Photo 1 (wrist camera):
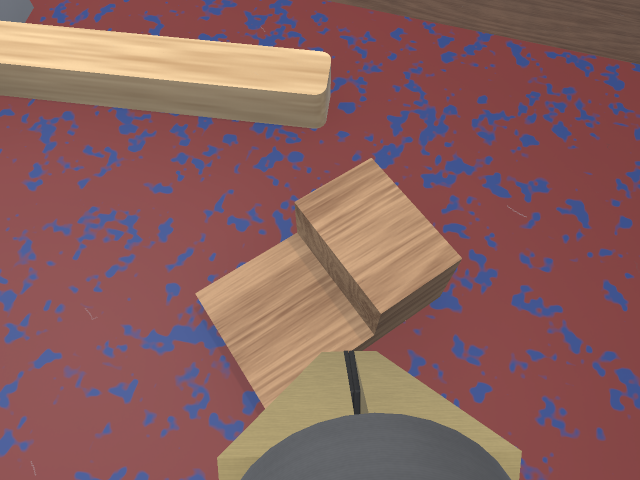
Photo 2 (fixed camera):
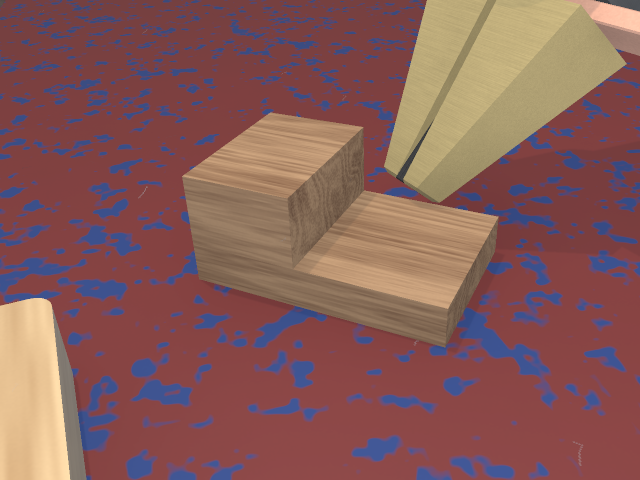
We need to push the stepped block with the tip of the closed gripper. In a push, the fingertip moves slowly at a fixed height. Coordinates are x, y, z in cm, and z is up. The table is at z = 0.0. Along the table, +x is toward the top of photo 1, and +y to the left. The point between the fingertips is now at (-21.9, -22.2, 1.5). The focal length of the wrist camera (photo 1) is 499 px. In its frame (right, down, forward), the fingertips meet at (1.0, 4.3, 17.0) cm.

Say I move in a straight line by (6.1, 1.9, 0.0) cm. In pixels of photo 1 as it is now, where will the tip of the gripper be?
(295, 211)

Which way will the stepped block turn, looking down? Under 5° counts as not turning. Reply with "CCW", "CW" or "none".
CW
